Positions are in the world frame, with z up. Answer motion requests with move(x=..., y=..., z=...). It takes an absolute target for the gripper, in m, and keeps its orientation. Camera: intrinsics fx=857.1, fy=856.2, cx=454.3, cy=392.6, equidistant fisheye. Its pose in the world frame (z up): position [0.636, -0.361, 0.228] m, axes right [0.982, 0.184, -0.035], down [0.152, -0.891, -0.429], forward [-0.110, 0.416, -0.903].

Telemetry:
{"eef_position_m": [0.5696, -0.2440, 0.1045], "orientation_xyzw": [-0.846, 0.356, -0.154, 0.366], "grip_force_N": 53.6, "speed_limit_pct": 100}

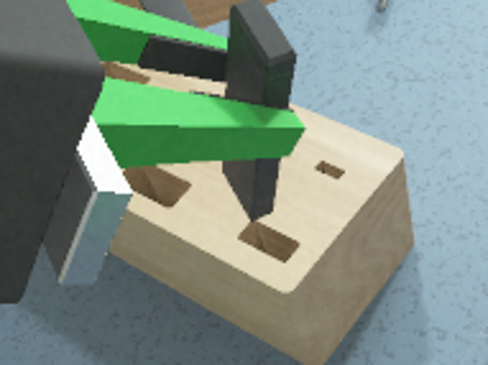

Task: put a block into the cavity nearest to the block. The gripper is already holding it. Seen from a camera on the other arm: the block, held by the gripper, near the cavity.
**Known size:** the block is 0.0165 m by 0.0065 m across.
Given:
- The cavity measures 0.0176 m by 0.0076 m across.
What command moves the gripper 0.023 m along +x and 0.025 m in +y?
move(x=0.5926, y=-0.2190, z=0.1045)

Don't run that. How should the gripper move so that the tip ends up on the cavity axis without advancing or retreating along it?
move(x=0.5702, y=-0.2434, z=0.1045)
